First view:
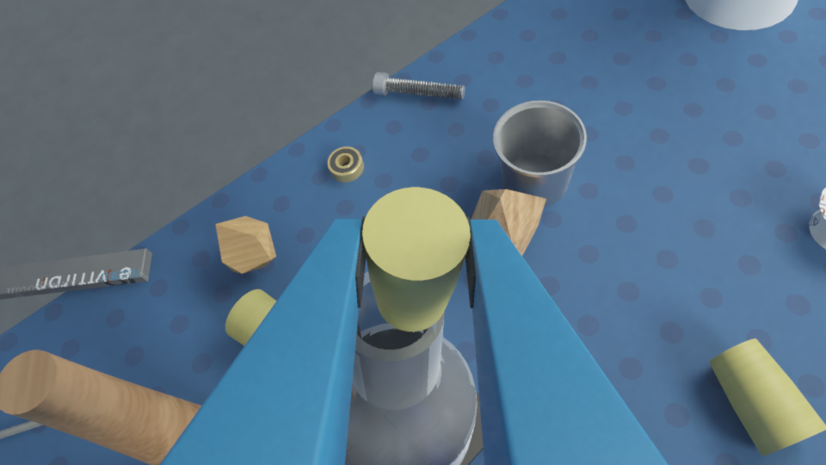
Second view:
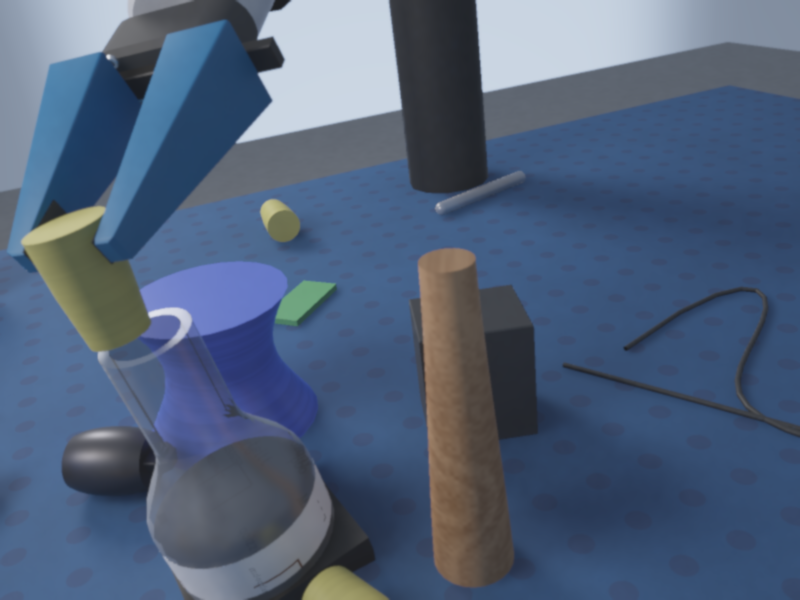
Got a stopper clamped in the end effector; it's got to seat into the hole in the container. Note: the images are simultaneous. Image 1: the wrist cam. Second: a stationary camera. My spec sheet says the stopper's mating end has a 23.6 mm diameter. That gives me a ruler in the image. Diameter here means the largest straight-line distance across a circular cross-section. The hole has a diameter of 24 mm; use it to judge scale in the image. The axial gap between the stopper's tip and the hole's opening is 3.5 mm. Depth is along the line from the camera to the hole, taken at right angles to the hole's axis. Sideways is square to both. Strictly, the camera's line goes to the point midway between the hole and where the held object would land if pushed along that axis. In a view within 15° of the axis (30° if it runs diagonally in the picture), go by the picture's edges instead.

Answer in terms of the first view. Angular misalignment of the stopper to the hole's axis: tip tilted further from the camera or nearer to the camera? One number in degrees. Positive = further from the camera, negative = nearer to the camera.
5

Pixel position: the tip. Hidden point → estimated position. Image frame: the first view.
[411, 298]

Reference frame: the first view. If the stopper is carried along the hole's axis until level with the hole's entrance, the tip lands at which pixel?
[411, 304]

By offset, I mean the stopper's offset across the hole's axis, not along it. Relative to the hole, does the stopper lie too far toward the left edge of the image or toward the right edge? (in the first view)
It lies too far toward the right edge.

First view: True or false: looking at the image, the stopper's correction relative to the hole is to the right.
False

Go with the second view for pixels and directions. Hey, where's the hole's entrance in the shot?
[145, 336]

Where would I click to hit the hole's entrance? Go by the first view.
[391, 311]

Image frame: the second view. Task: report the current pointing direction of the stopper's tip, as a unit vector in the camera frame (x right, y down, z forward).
[0.28, 0.86, 0.43]

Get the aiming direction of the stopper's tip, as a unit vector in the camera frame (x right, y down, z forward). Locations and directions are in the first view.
[-0.04, 0.51, 0.86]

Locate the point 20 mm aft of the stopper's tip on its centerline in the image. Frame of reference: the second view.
[92, 278]

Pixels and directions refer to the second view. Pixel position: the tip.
[120, 334]

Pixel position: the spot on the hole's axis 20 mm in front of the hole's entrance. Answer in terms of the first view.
[388, 275]

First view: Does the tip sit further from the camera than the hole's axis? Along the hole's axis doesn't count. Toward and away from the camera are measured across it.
Yes

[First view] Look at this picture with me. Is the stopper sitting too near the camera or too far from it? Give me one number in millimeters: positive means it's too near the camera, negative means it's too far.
-2 mm

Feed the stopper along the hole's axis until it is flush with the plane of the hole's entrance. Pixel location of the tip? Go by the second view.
[126, 342]

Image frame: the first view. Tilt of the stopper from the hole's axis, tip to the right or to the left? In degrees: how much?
Left, 2°

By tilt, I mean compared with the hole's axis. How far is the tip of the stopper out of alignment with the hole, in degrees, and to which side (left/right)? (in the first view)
2 degrees, left

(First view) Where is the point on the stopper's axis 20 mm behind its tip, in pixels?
[413, 266]
